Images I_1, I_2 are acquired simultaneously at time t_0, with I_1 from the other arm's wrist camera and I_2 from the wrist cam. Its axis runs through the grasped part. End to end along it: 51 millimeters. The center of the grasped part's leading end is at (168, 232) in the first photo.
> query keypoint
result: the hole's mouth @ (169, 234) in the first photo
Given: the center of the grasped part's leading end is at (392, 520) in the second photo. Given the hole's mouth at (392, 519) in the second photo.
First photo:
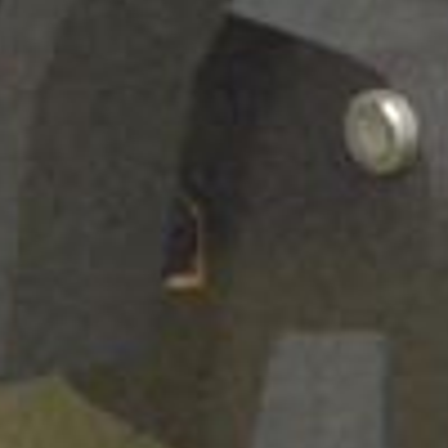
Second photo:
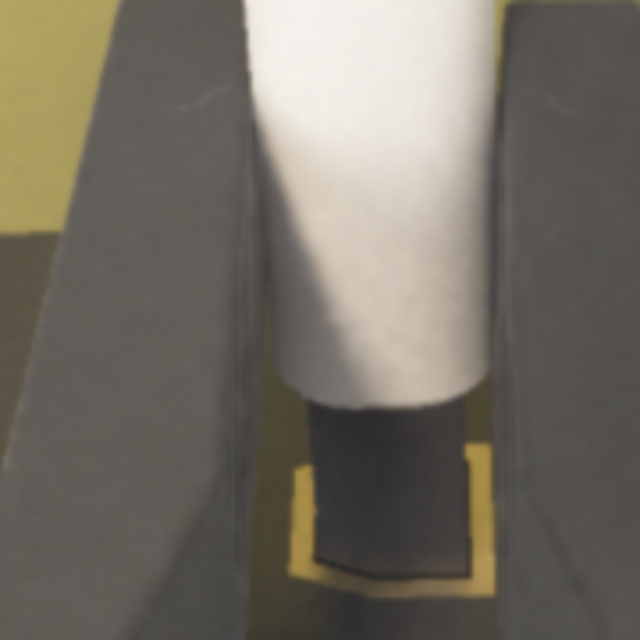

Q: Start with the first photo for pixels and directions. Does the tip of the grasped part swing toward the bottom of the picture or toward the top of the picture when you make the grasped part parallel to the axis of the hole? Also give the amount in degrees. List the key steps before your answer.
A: Tip at (168, 232)
10 mm back along its center line: (89, 260)
If it were straight, that would be at (89, 260)
The difference has a component of 0.1 px toward the top of the picture
At about 10.54 px/mm, that's 0.1 / 10.54 = 0.0 mm
Its rear end leans asin(0.0 / 10) = 0° that way
So: 0 degrees
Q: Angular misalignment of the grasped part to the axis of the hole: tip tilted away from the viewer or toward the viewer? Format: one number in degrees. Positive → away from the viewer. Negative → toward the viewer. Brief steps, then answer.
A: If it were straight, the grasped part would be seen about 53° from end-on
It's seen about 53° from end-on
Its rear end leans 53 - 53 = 0°
So: 0
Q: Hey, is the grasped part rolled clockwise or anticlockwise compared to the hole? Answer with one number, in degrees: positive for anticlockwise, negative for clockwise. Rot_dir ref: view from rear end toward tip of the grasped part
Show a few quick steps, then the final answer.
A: Across its tip, its midline runs from (167, 270) to (168, 195)
Matched to the hole, that would run from (167, 270) to (168, 195)
So it's rolled about 0°
So: 0
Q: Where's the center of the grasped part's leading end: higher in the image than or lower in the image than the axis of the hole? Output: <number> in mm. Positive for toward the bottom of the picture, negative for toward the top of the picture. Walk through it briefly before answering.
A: Tip at (168, 232), hole at (169, 234)
Gap along the axis ≈ 0.2 mm
Pushed straight in, it lands at (169, 232)
Its miss has a component of 2.0 px toward the top of the picture
Scale that way ≈ 10.2 px/mm
Offset = 2.0 / 10.2 = 0.2 mm
So: -0.2
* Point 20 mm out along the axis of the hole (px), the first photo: (6, 292)
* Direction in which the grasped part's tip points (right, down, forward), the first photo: [0.66, -0.35, 0.66]
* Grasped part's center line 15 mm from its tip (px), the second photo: (383, 285)
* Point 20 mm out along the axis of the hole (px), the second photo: (379, 198)
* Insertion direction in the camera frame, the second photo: [0.03, 0.79, 0.62]
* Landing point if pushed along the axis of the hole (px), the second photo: (392, 522)
